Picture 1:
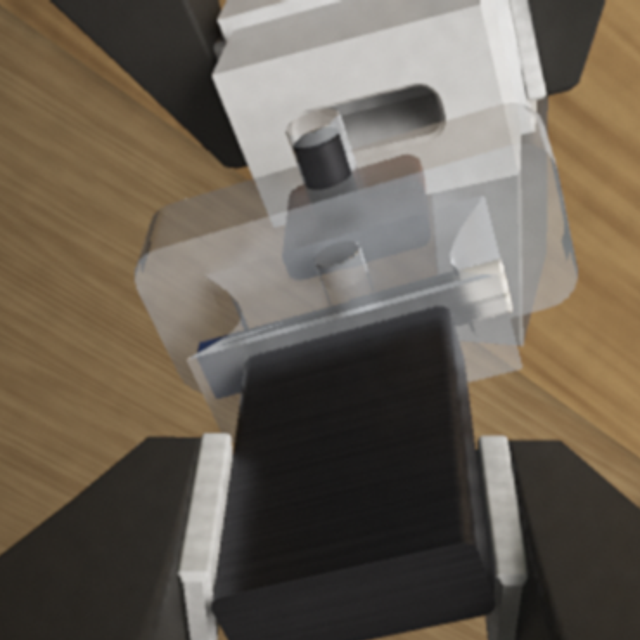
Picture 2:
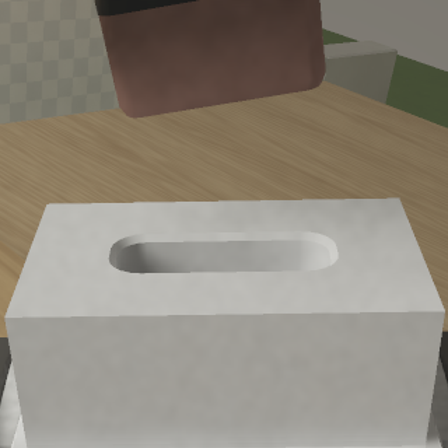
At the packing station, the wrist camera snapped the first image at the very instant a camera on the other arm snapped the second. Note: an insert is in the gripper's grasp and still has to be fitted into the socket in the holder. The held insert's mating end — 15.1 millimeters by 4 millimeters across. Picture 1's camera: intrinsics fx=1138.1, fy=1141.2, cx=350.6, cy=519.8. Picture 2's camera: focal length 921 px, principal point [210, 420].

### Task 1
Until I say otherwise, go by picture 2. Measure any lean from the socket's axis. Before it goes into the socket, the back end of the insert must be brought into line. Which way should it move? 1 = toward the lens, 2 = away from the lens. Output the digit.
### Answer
2
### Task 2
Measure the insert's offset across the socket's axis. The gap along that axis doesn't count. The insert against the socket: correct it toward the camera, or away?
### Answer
toward the camera
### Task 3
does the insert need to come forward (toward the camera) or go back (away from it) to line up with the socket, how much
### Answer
forward, 1 mm
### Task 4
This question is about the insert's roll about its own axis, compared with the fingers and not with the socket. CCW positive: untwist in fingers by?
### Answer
-18°
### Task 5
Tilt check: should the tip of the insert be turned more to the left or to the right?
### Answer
left
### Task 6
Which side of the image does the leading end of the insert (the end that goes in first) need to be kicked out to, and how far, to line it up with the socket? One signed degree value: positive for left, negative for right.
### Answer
8°
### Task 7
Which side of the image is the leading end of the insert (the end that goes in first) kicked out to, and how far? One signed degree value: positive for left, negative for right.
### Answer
-8°
